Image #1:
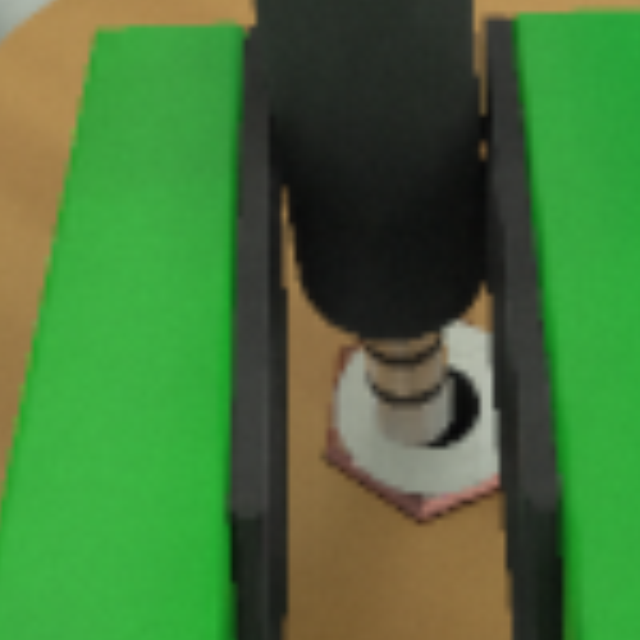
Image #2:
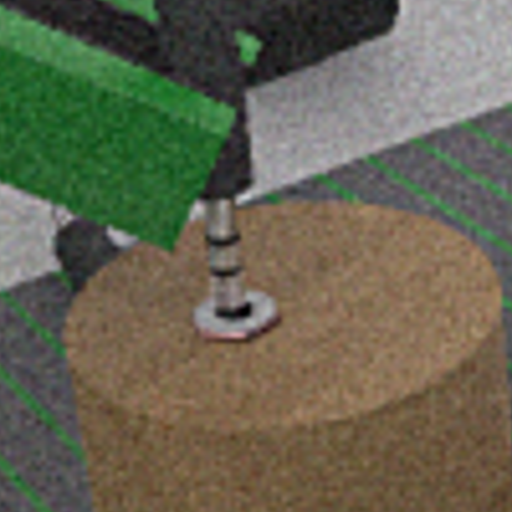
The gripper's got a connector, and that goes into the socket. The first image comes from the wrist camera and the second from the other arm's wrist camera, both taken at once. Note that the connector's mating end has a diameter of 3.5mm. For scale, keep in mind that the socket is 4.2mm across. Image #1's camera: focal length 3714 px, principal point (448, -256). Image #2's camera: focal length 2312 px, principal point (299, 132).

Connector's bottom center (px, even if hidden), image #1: (412, 415)
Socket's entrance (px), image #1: (432, 405)
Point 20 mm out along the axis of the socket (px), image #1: (429, 168)
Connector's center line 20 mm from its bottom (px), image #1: (384, 178)
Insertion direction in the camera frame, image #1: [0.00, 0.61, 0.80]
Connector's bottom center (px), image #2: (231, 305)
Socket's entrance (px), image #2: (234, 311)
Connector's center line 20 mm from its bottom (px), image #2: (209, 131)
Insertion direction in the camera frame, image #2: [0.10, 0.89, 0.44]
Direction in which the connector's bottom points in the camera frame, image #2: [0.10, 0.91, 0.40]
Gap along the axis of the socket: 0.2 mm
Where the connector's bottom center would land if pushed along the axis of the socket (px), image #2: (231, 307)
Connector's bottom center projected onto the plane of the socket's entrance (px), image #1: (412, 417)
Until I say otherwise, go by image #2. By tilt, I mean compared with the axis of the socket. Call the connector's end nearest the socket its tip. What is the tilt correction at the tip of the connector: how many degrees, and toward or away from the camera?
2° away from the camera
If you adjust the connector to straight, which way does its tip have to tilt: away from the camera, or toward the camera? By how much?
Away from the camera, 2 degrees
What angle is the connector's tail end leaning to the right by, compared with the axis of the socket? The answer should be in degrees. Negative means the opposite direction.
1
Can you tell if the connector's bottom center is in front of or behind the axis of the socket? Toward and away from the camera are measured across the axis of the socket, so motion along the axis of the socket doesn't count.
Behind
